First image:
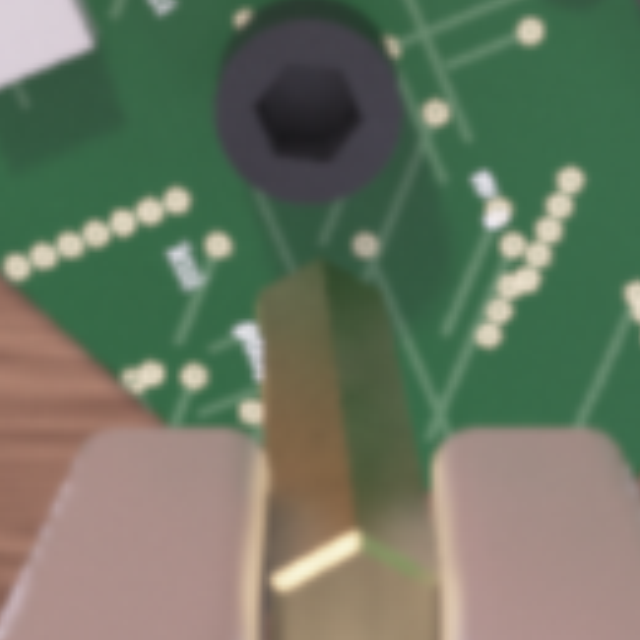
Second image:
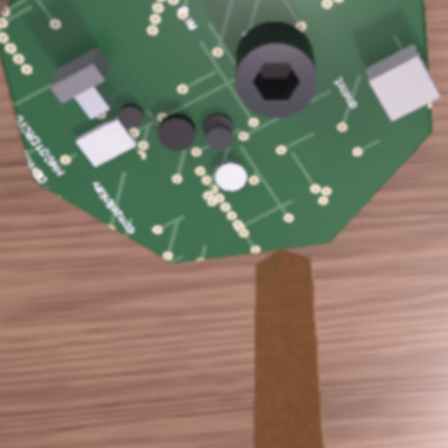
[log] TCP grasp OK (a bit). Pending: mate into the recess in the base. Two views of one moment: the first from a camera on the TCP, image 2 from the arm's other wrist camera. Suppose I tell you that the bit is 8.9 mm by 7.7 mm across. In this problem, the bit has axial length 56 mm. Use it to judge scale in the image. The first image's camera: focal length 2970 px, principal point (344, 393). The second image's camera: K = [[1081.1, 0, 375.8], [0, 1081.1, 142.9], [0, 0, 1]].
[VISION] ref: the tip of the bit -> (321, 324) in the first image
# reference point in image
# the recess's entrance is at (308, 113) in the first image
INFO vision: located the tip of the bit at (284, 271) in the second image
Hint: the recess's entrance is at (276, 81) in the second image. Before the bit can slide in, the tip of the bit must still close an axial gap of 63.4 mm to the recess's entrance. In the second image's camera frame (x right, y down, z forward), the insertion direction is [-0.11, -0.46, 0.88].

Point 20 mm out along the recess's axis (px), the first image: (309, 169)
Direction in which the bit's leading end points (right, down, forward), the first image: [-0.04, -0.26, 0.96]
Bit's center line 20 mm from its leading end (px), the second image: (287, 369)
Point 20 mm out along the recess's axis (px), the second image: (279, 129)
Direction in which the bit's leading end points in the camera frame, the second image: [-0.09, -0.50, 0.86]
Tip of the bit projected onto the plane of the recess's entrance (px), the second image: (273, 83)
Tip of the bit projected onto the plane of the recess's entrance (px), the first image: (315, 109)
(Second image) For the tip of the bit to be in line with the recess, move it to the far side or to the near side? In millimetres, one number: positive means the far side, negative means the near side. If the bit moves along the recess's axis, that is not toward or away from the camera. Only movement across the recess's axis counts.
0
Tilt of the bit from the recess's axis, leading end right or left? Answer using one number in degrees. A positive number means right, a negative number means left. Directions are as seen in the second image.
1
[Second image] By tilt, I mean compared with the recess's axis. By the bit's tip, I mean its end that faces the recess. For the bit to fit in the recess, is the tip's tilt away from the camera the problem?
No
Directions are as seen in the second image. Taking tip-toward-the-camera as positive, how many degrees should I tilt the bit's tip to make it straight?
-2 degrees
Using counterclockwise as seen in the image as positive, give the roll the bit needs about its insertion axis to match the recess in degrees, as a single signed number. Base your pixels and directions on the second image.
23
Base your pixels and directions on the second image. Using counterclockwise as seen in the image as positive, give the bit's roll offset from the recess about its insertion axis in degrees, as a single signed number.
-23
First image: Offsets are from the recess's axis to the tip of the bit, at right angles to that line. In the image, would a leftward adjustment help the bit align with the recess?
Yes
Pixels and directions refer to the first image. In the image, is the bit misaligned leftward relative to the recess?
No
